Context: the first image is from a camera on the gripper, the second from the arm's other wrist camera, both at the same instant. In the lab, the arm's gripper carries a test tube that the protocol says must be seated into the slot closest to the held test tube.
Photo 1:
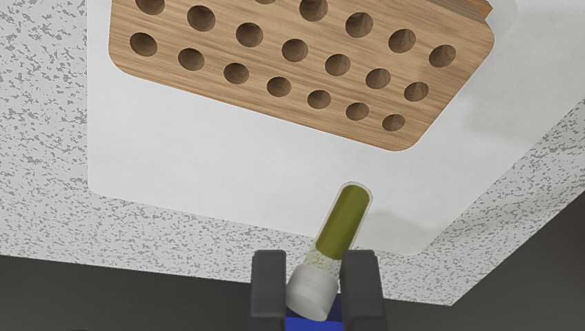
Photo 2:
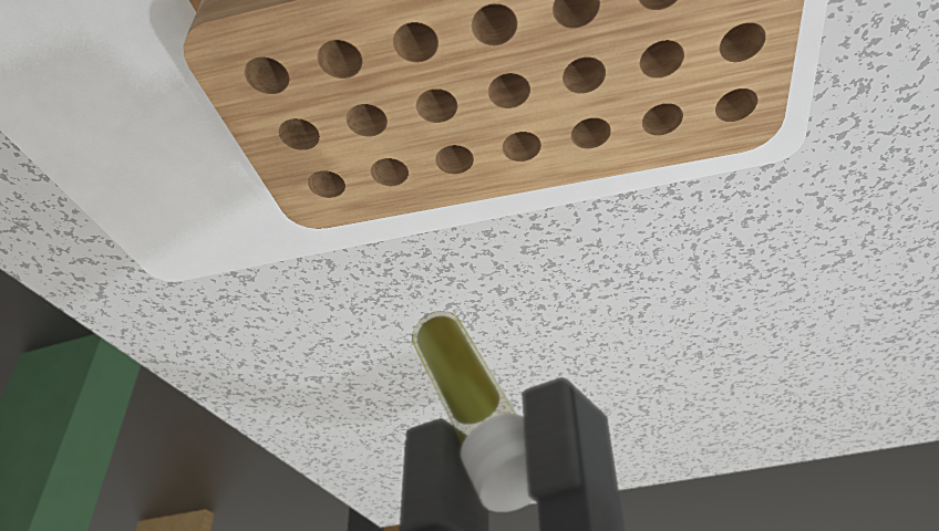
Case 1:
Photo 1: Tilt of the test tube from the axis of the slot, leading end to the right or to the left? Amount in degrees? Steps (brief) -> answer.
Leading end at (357, 192)
30 mm back along its center line: (323, 263)
If it were straight, that would be at (368, 269)
The difference has a component of 43.8 px to the left
At about 3.34 px/mm, that's 43.8 / 3.34 = 13.1 mm
Its back end leans asin(13.1 / 30) = 26° that way, so its leading end points to the right
Answer: right, 26°

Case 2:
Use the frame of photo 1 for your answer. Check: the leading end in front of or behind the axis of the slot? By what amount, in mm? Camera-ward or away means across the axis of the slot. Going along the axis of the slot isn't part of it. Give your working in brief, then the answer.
Photo 1: leading end at (357, 192), slot at (337, 65)
Photo 2: leading end at (435, 330), slot at (436, 106)
Let g be the gap along the axis, d the offset away from photo 1's camera, and s the offset to the right in photo 1
s ≈ 0.6 mm
In photo 1 it looks 43.4 mm out along the axis: 0.55 g + 0.83 d = 43.4
In photo 2 it looks 48.9 mm out along the axis: 0.61 g - 0.53 d + 0.59 s = 48.9
Solving: g = 79.3 mm, d = -0.3 mm
Answer: in front, 0.3 mm
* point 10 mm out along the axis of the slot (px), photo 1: (339, 77)
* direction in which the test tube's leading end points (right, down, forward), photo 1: [0.43, -0.69, 0.58]
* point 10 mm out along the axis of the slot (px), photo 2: (436, 127)
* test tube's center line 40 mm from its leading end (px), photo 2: (507, 461)
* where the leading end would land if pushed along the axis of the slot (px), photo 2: (436, 108)
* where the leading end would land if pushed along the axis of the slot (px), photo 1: (338, 64)

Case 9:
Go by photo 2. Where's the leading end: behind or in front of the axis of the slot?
behind

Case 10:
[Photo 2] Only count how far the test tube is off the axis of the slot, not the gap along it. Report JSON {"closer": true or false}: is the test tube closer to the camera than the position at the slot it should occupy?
{"closer": false}
